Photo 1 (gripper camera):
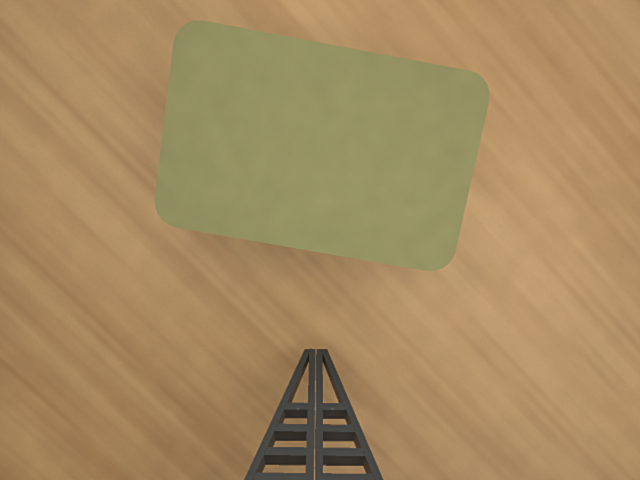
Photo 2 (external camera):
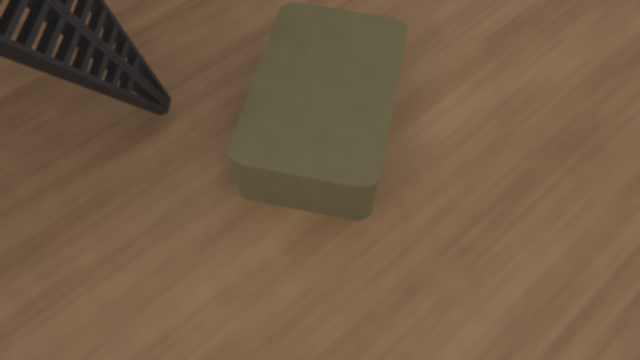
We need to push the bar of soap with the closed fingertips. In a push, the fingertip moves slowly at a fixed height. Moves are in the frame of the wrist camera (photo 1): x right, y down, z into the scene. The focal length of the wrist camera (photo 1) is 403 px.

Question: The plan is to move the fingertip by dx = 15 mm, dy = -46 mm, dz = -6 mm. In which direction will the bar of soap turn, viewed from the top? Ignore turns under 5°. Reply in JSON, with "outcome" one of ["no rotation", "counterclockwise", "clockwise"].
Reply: {"outcome": "counterclockwise"}

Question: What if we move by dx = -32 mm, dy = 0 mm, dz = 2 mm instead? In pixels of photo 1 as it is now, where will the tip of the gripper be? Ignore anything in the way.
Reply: [218, 350]

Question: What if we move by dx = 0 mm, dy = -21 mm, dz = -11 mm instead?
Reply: [315, 290]
